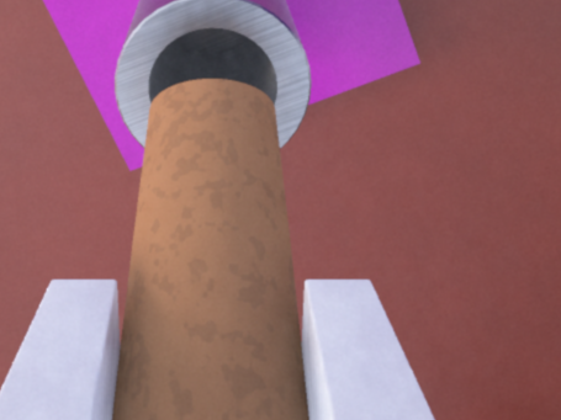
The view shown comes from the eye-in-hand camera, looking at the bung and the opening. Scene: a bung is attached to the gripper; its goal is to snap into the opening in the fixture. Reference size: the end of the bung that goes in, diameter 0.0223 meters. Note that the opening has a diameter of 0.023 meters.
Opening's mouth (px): (212, 88)
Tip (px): (212, 113)
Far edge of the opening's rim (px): (213, 146)
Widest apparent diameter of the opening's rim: 129 px
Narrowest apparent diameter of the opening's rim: 117 px
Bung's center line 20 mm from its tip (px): (211, 237)
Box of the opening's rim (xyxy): [148, 27, 277, 146]
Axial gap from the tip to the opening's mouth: 9.3 mm
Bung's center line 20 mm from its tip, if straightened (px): (212, 184)
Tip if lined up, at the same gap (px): (213, 113)
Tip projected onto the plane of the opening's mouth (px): (212, 88)
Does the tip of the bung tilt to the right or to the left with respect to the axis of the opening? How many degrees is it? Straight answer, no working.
1° right
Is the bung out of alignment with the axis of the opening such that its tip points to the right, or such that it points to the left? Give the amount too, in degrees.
1° right
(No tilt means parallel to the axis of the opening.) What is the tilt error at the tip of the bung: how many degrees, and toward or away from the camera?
32° toward the camera
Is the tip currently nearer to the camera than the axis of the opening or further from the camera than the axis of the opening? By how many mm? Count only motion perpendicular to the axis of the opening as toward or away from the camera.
0.1 mm further
